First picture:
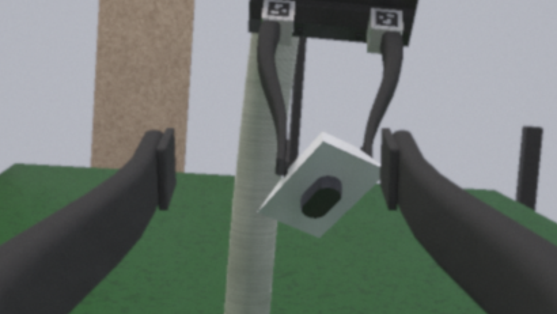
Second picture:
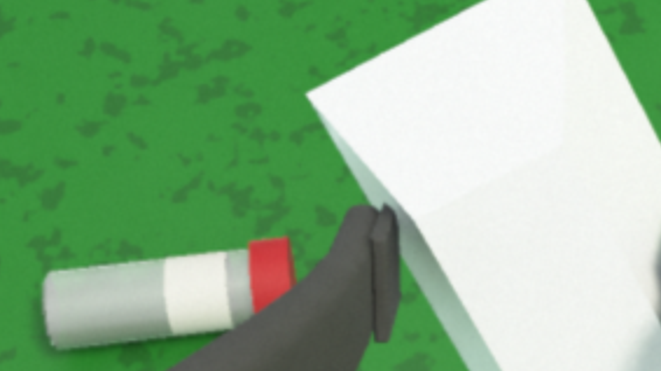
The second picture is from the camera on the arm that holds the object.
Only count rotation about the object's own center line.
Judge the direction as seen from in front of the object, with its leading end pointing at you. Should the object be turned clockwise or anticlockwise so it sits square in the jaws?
Anticlockwise
